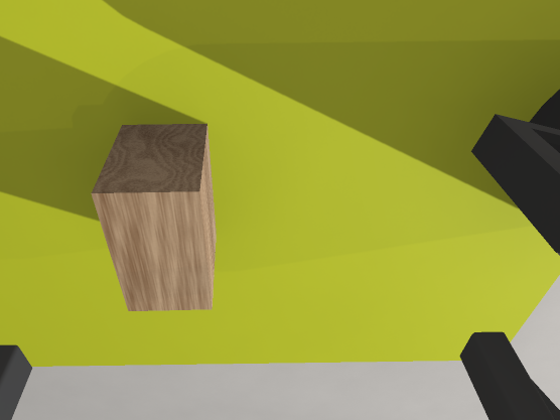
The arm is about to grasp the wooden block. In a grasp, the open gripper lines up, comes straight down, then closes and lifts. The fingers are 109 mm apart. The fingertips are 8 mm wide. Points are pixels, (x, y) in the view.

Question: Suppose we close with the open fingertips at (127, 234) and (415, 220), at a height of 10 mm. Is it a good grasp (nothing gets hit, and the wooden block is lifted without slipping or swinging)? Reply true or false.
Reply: false
